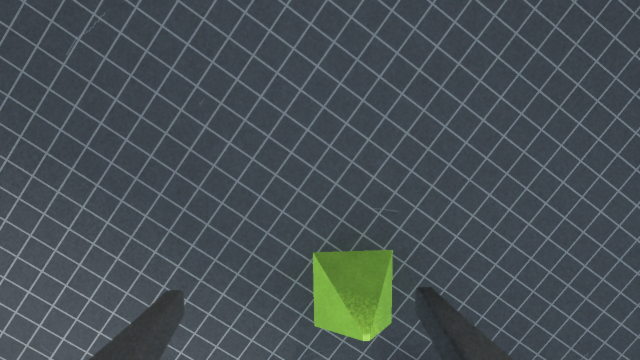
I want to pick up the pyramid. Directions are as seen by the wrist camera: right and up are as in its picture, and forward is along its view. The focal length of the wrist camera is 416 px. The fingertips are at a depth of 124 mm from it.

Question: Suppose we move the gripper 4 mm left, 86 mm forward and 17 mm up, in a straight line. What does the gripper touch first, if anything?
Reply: The table

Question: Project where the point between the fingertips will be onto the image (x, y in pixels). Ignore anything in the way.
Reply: (301, 217)

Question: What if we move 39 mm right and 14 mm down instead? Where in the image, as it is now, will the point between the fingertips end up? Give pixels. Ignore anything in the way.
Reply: (432, 348)
